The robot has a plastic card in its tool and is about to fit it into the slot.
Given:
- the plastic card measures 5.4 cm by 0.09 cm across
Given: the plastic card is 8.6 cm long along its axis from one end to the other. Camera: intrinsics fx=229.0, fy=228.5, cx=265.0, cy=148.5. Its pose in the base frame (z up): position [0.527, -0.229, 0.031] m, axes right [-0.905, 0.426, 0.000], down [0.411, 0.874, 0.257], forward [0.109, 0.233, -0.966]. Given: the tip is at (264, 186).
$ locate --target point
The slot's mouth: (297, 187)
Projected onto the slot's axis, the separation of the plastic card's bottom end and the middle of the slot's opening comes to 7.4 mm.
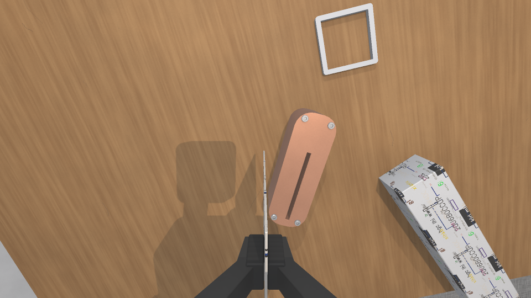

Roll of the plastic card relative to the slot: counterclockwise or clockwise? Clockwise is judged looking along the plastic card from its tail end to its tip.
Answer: Counterclockwise
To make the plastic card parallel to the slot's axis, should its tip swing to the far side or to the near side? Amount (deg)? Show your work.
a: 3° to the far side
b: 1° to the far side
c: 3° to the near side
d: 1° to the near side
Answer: If it were straight, the plastic card would be seen about 24° from end-on
It's seen about 27° from end-on
Its tail end leans 27 - 24 = 3° to the far side, so its tip points to the near side
So: a
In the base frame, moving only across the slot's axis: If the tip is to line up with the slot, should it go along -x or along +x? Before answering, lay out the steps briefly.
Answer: Move right ≈ 24.1 mm, along [-0.96, 0.27, 0.00]
Move to the far side ≈ 8.4 mm, along [0.27, 0.96, 0.00]
x: 24.1 × -0.96 + 8.4 × 0.27 = -20.9 mm
So: -x
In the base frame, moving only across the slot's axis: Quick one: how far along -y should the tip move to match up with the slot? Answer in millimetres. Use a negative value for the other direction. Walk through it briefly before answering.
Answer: Move right ≈ 24.1 mm, along [-0.96, 0.27, 0.00]
Move to the far side ≈ 8.4 mm, along [0.27, 0.96, 0.00]
y: 24.1 × 0.27 + 8.4 × 0.96 = 14.6 mm
So: -14.6
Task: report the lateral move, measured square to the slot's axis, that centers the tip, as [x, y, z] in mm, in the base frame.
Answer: [-20.8, 14.7, 0.0]
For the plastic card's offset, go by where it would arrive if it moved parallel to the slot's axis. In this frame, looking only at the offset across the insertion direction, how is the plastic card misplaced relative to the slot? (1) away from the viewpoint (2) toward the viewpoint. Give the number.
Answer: 2
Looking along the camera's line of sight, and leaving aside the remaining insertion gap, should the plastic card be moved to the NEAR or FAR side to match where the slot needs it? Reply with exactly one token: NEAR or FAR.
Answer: FAR
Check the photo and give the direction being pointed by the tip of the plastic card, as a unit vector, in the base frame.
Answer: [-0.01, -0.05, -1.00]
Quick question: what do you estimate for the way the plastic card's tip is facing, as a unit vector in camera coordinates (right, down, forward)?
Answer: [-0.01, -0.30, 0.95]
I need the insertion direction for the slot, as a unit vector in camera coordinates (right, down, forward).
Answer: [0.00, -0.26, 0.97]
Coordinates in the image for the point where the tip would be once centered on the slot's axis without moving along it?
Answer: (299, 192)
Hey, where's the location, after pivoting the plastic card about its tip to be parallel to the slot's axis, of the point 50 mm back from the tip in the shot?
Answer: (263, 227)
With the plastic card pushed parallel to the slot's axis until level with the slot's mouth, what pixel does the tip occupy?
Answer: (264, 182)
